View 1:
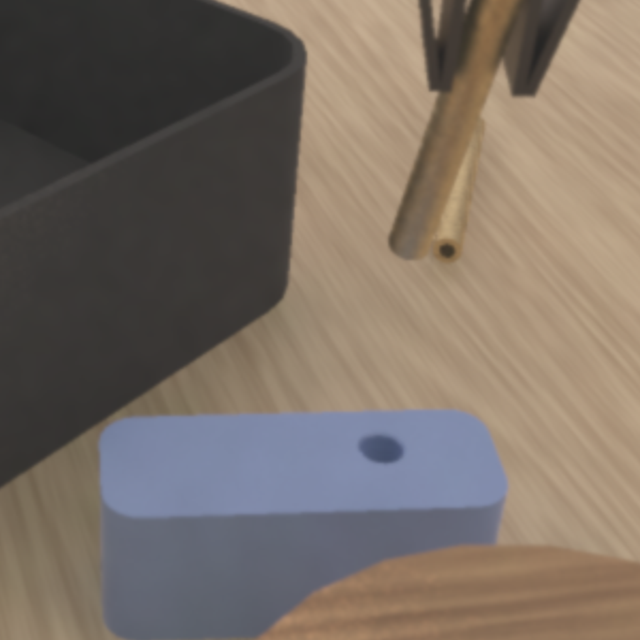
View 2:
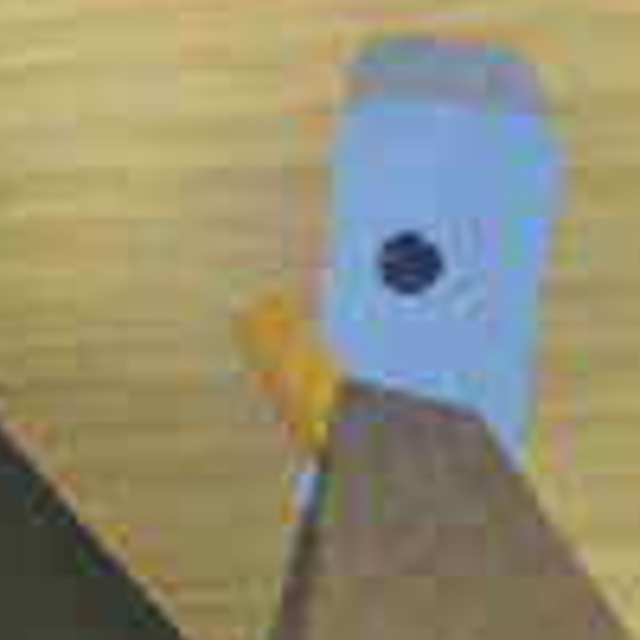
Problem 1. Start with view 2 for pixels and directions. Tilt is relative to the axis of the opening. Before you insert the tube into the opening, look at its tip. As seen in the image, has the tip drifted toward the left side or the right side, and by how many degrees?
The left side, 17 degrees
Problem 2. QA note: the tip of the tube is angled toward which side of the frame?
Left
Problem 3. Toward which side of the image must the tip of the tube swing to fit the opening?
Right
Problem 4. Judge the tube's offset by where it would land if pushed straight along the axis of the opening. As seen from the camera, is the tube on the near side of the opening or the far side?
near
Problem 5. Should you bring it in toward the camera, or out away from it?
Out away from it
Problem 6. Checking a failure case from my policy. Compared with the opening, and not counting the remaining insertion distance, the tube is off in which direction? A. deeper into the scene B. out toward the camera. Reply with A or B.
B
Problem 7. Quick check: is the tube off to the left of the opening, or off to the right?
It's off to the left.
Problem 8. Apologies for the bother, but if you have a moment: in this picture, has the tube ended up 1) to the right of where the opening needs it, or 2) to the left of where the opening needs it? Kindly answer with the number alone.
2
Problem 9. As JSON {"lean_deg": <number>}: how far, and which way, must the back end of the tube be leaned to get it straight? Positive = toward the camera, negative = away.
{"lean_deg": -4}
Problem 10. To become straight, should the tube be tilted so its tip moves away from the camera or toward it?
It should be tilted so its tip moves toward the camera.
